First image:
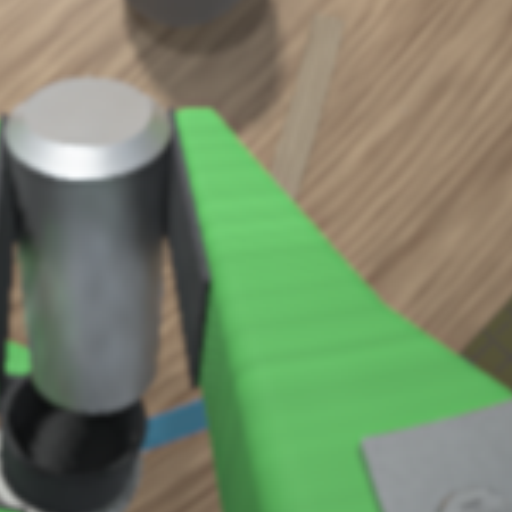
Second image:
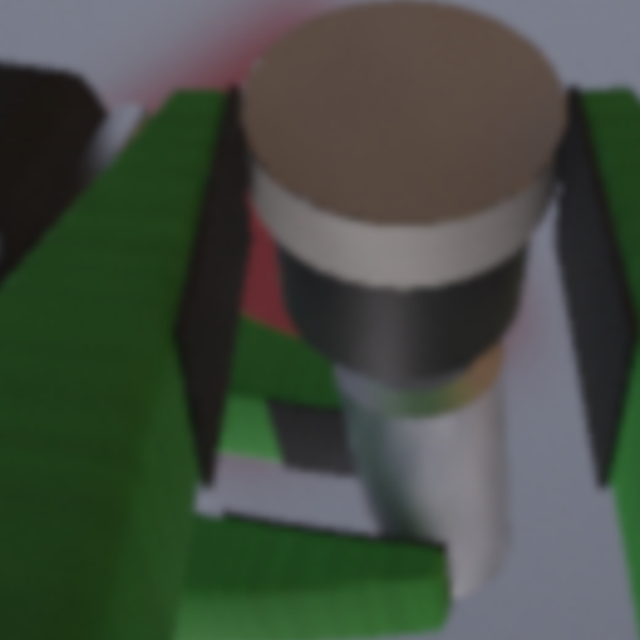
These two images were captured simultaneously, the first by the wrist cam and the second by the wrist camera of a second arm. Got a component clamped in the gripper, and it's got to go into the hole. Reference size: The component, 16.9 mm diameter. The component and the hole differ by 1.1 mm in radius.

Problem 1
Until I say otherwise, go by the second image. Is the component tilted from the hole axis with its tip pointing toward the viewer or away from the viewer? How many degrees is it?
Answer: 7 degrees away
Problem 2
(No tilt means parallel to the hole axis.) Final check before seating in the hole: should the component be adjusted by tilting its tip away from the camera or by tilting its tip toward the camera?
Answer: It should be adjusted by tilting its tip 7° toward the camera.
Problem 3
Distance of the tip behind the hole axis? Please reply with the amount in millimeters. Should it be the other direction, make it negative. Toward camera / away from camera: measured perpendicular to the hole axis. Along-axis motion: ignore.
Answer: 1.6
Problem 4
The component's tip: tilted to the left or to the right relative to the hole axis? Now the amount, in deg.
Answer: 5 degrees left
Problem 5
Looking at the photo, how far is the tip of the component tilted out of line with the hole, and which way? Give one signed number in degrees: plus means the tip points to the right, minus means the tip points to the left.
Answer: -5°
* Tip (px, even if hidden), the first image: (94, 370)
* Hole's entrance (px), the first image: (73, 418)
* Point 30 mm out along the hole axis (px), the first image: (93, 307)
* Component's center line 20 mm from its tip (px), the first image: (92, 273)
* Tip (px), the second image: (417, 342)
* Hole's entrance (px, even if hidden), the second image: (402, 282)
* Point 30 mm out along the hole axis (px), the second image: (400, 433)
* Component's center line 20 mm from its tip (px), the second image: (430, 450)
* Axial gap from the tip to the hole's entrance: 12.6 mm
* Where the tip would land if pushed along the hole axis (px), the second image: (419, 269)
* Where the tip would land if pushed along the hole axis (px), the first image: (86, 411)
